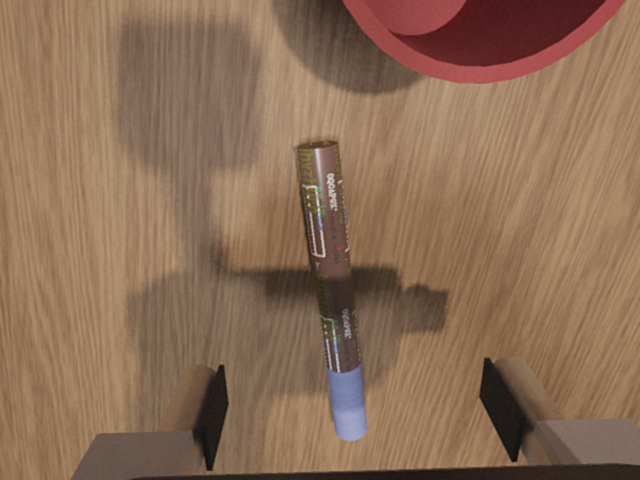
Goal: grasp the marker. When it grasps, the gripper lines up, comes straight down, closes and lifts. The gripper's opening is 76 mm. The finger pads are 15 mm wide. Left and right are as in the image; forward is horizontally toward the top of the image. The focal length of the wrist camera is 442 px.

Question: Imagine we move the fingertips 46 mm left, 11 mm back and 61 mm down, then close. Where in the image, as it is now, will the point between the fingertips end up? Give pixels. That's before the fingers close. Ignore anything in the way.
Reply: [236, 309]

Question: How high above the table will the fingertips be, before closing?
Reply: 9 mm

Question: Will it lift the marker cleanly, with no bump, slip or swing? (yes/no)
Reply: no

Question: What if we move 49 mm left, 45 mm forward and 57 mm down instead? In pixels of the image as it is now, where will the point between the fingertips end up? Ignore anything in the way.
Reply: [214, 185]

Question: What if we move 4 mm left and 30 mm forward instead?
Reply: [341, 293]

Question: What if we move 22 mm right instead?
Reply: [427, 379]

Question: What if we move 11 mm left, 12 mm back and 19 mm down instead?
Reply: [316, 372]

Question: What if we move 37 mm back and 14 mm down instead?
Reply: [347, 438]

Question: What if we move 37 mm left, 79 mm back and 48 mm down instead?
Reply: [260, 450]

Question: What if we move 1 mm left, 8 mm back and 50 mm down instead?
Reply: [341, 316]
